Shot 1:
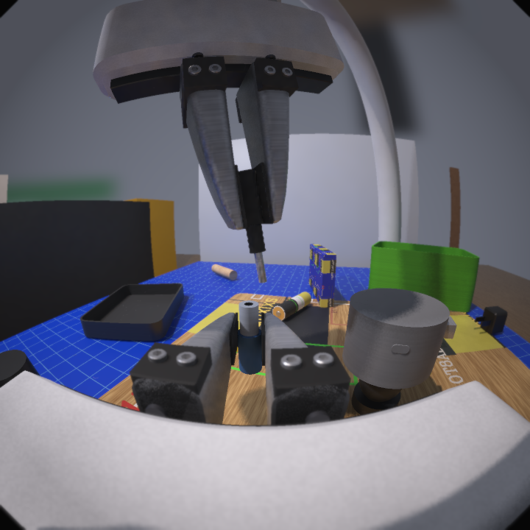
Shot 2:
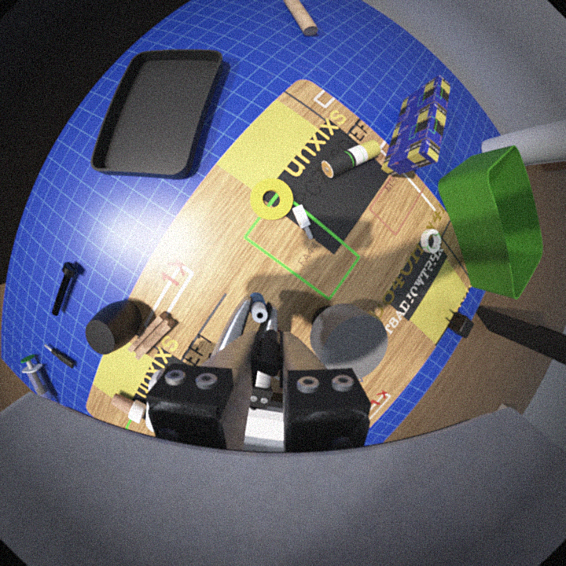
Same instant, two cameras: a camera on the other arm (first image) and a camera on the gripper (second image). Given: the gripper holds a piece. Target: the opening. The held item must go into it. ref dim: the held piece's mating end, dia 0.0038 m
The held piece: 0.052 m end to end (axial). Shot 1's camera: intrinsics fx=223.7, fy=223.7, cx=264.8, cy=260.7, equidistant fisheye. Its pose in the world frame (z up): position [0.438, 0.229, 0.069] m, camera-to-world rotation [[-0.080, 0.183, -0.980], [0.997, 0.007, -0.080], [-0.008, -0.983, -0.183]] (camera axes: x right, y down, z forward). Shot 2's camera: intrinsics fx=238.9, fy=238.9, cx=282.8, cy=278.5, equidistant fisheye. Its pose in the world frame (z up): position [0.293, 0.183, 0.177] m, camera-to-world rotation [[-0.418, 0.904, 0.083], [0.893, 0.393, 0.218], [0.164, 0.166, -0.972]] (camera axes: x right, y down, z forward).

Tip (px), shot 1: (263, 281)
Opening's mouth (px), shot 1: (248, 303)
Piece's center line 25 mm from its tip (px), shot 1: (254, 230)
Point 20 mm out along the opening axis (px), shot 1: (248, 264)
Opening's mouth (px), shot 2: (259, 315)
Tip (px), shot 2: (271, 326)
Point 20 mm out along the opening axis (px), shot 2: (262, 326)
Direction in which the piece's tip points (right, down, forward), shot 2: [-0.01, -0.15, 0.99]
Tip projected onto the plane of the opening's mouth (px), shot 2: (269, 320)
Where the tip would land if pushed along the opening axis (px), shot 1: (263, 304)
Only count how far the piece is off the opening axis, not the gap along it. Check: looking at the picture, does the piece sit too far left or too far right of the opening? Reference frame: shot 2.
Too far right
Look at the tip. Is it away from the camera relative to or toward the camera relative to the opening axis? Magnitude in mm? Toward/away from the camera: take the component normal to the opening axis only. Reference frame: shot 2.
5 mm away
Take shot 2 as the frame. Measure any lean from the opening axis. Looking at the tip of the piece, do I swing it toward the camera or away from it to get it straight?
Toward
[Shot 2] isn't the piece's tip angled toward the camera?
no
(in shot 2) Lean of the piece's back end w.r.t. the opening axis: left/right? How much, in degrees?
9 degrees left
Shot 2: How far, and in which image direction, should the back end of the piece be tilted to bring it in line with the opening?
9° to the right
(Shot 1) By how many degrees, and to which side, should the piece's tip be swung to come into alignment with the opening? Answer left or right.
9 degrees, left
